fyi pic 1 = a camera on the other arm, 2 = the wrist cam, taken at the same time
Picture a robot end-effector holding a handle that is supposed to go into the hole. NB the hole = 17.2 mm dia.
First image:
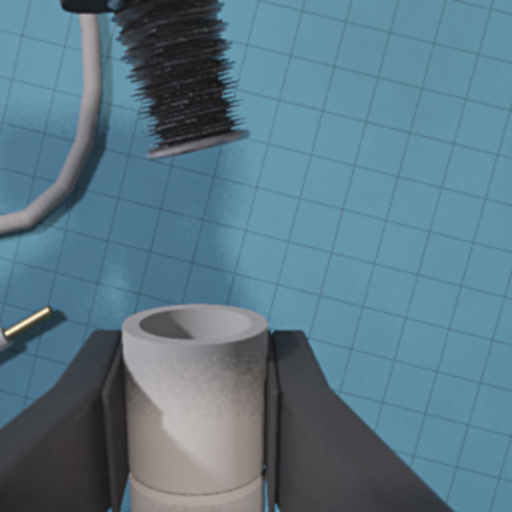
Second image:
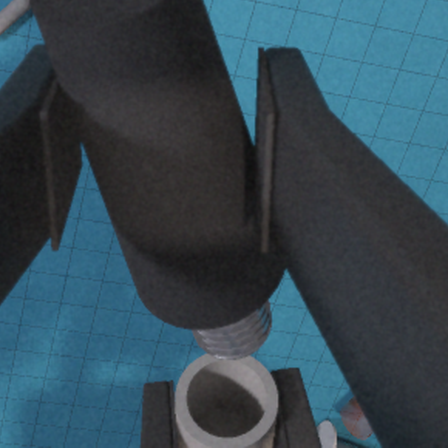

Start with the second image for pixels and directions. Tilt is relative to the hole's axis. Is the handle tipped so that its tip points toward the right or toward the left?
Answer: Its tip points toward the right.

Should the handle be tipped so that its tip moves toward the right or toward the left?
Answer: Its tip should move toward the left.

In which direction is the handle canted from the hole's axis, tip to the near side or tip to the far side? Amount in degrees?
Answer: far side, 2°

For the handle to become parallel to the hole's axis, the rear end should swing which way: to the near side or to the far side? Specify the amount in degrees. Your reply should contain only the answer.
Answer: far side, 2°

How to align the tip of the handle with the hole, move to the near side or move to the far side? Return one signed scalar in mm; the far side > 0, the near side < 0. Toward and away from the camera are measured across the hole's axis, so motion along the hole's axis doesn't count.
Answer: -2

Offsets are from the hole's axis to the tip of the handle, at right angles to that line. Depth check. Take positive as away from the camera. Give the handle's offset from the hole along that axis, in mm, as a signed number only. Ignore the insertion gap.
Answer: +2
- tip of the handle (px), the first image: (199, 149)
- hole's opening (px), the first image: (195, 322)
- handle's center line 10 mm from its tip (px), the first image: (182, 77)
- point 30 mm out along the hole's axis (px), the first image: (191, 117)
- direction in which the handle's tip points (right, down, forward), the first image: [0.22, 0.94, 0.27]
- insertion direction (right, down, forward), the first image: [0.00, 0.96, 0.29]
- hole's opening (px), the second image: (226, 397)
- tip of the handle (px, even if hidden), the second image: (233, 324)
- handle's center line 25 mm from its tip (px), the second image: (206, 248)
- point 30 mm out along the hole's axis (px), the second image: (230, 319)
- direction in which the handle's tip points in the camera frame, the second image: [0.20, 0.74, 0.64]
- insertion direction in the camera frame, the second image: [-0.02, 0.76, 0.65]
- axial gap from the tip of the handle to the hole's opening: 26 mm
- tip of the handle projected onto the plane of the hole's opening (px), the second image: (229, 389)
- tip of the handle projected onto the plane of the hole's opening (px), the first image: (201, 319)
